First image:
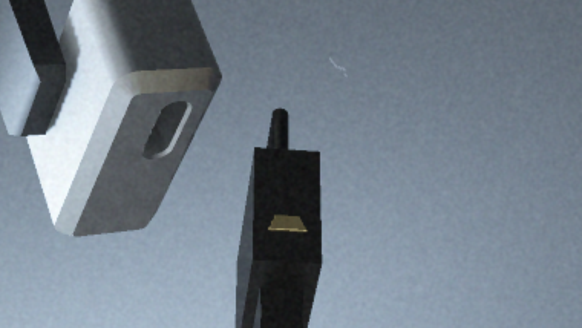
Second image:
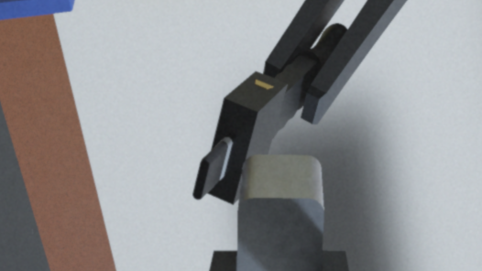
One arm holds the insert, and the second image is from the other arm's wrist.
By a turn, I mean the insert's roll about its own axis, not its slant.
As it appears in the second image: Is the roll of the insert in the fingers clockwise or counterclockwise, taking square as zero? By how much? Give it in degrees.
counterclockwise, 6.1°
